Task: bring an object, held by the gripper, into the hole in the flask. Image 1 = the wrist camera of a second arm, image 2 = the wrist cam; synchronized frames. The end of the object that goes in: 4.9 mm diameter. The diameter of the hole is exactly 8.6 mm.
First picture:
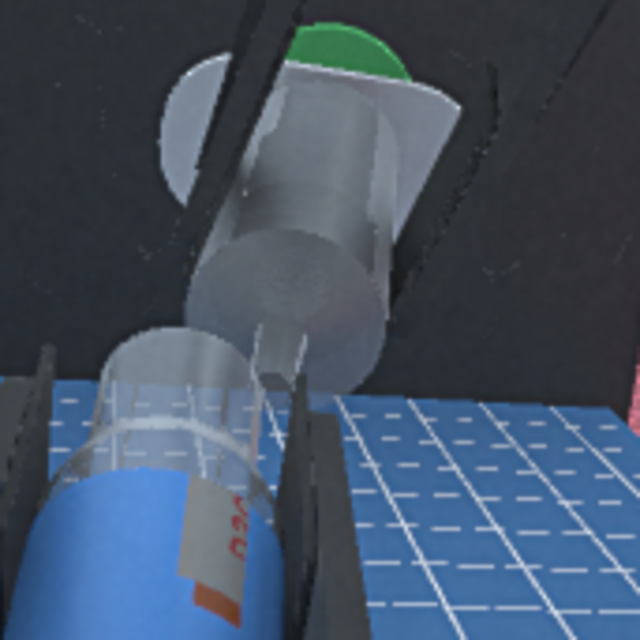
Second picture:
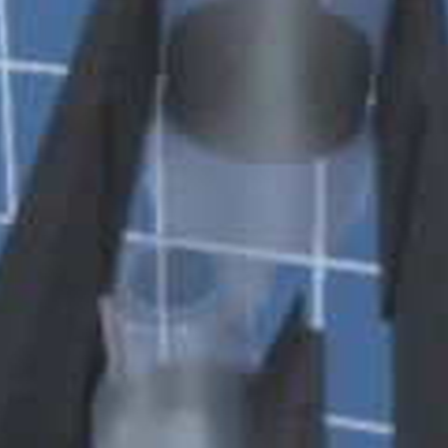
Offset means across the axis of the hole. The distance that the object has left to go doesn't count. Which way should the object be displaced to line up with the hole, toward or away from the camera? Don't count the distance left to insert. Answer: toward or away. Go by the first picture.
away

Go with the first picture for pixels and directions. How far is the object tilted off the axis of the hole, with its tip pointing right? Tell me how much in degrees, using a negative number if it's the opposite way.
-4

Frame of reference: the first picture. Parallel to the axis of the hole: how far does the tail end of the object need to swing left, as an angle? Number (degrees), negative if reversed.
4

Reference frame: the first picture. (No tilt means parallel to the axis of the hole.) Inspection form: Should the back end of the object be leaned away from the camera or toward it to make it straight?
The back end should be leaned 6° toward the camera.

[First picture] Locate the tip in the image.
(270, 391)

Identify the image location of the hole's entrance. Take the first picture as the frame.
(181, 393)

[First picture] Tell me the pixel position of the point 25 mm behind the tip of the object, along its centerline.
(294, 273)

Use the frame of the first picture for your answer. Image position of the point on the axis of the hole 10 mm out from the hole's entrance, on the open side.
(190, 331)

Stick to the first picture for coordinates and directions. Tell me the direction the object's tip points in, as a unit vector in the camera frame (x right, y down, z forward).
[-0.11, 0.56, -0.82]

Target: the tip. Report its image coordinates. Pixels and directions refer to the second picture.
(247, 298)

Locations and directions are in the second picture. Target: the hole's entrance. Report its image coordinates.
(174, 276)

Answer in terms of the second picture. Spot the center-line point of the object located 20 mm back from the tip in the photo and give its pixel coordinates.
(263, 126)

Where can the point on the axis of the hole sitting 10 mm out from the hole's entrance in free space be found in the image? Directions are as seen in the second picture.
(167, 199)

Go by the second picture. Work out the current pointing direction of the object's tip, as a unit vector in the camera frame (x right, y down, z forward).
[-0.10, 0.84, 0.53]

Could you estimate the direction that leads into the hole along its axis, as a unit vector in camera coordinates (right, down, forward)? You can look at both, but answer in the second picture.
[0.00, 0.80, 0.60]

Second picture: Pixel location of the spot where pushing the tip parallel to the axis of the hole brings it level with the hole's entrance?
(247, 301)

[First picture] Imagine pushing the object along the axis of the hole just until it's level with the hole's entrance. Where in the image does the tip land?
(270, 393)

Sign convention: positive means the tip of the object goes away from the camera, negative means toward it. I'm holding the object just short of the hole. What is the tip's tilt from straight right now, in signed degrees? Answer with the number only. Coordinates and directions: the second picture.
-4

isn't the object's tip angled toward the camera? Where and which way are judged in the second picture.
yes

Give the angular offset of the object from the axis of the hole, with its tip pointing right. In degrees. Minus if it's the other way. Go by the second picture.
-6
